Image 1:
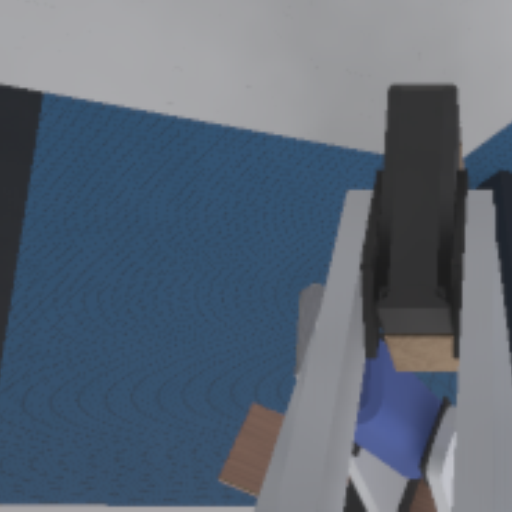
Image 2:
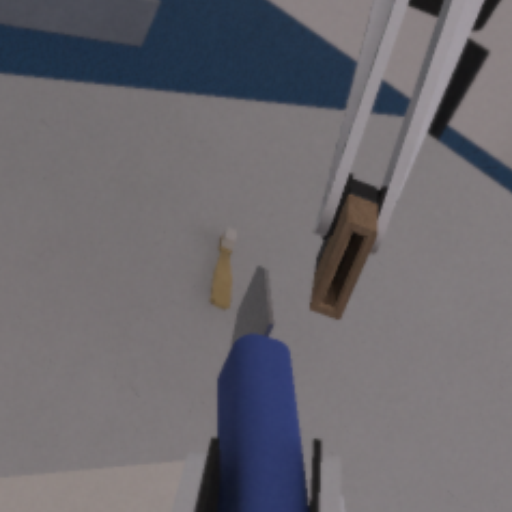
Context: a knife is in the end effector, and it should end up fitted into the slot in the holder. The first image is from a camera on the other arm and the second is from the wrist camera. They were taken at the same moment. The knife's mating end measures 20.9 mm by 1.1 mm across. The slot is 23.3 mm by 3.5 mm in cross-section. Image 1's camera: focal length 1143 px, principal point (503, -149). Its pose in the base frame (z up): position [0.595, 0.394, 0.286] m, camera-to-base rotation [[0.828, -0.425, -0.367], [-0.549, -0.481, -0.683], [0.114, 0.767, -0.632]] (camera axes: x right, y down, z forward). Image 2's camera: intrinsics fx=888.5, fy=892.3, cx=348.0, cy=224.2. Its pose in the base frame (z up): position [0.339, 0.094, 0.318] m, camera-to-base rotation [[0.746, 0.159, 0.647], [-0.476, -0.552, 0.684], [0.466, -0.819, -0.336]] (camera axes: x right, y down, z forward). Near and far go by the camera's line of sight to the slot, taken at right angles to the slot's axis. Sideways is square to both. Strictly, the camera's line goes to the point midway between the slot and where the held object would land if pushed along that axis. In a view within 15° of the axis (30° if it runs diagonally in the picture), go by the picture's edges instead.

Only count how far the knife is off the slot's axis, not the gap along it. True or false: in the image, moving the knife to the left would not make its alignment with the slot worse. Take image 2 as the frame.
False
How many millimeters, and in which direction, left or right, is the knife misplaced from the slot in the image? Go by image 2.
22.9 mm, left
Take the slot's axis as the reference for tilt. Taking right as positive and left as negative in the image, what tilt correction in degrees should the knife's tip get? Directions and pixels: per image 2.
10°
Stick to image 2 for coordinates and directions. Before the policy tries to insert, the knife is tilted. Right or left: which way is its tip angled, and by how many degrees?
Left, 10 degrees
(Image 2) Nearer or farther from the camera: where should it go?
farther
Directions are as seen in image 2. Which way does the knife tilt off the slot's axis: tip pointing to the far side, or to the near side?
Near side
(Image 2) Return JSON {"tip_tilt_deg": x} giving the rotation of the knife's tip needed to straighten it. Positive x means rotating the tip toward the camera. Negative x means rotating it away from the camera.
{"tip_tilt_deg": -2}
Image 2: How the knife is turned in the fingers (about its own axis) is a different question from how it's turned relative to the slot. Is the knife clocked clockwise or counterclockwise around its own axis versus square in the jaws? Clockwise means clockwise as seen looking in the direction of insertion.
Clockwise
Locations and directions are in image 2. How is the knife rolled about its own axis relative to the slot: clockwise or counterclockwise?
Clockwise
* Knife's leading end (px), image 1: (299, 331)
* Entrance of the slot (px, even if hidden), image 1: (431, 267)
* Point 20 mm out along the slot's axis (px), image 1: (437, 306)
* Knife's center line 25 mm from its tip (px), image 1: (340, 367)
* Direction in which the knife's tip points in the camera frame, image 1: [-0.17, -0.60, -0.78]
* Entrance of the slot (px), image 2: (343, 271)
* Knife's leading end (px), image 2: (248, 288)
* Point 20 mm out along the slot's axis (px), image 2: (340, 308)
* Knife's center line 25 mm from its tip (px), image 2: (252, 349)
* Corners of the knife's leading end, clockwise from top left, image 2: (257, 265), (259, 266), (239, 311), (237, 310)
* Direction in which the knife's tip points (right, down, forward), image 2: [-0.13, -0.45, 0.88]
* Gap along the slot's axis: 29.2 mm
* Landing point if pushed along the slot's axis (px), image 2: (263, 237)
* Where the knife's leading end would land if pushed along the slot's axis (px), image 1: (270, 279)
